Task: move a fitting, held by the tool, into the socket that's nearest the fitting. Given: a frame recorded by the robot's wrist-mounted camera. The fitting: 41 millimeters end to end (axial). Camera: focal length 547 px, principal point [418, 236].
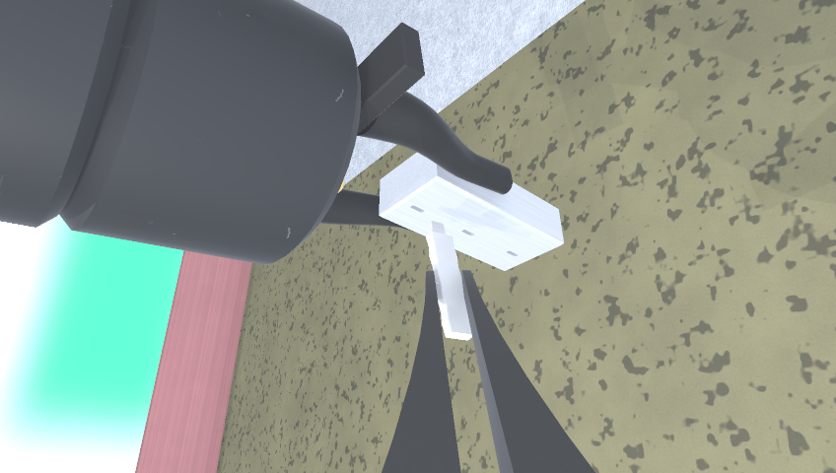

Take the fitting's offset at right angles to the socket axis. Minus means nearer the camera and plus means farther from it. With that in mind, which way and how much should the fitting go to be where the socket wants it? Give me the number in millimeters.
+3 mm
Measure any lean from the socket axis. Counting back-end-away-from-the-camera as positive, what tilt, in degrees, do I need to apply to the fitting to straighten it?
7 degrees
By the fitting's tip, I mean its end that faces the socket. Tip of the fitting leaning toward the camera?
No
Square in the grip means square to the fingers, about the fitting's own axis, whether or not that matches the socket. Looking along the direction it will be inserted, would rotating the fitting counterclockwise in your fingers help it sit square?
Yes
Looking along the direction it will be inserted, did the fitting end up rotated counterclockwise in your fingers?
No
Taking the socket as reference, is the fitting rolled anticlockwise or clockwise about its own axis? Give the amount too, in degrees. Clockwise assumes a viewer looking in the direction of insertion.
Can't tell exactly from this view: somewhere between 2° anticlockwise and 32° anticlockwise. I'd look again from closer, or from another side.
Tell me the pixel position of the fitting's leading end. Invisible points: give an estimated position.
[436, 222]
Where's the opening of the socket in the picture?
[417, 209]
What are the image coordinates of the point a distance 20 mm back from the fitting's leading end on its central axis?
[447, 274]
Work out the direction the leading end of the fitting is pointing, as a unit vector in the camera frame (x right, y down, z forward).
[-0.13, -0.78, 0.61]
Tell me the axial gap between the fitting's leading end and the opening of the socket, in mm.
7
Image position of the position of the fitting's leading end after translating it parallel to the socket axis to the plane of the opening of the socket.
[436, 204]
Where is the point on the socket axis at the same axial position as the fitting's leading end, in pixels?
[417, 227]
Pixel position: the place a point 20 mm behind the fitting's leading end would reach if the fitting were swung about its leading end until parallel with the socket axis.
[437, 279]
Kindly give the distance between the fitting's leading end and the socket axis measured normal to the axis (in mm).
7
